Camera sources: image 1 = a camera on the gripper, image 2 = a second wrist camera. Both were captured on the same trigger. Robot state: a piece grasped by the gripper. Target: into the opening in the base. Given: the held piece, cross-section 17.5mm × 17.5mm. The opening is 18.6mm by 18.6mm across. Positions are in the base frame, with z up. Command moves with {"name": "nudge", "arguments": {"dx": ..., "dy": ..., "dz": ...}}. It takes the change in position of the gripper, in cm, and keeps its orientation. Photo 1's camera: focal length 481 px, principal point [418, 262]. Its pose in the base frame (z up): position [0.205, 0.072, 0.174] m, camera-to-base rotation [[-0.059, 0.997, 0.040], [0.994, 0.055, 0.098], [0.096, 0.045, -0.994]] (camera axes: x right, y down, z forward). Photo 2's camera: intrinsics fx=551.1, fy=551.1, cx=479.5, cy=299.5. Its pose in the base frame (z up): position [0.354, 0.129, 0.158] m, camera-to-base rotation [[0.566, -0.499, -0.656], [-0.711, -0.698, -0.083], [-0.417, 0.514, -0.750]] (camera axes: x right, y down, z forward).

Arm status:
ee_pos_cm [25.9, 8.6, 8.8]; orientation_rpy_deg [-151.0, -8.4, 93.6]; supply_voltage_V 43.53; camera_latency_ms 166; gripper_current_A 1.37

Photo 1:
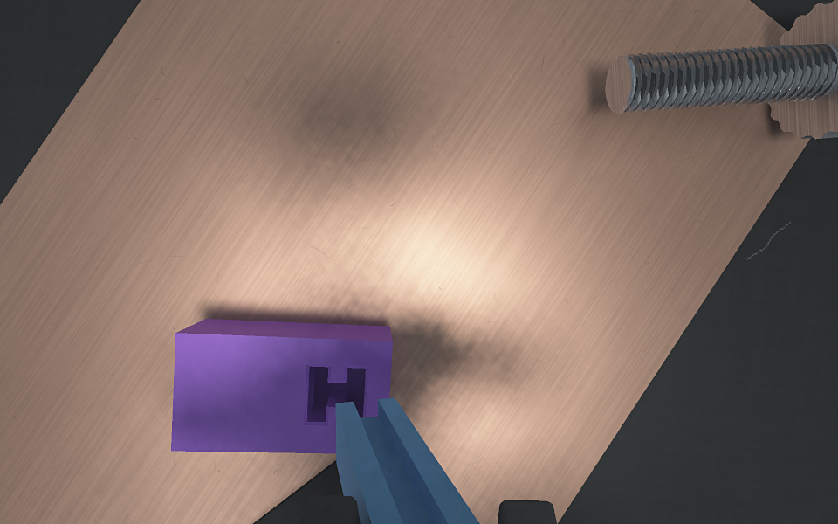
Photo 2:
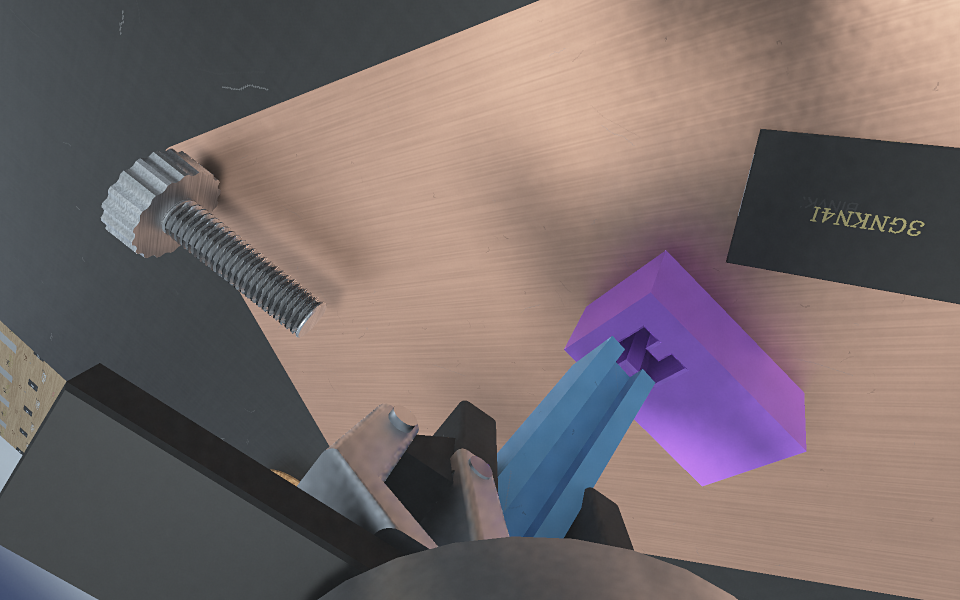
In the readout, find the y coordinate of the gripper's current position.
8.6
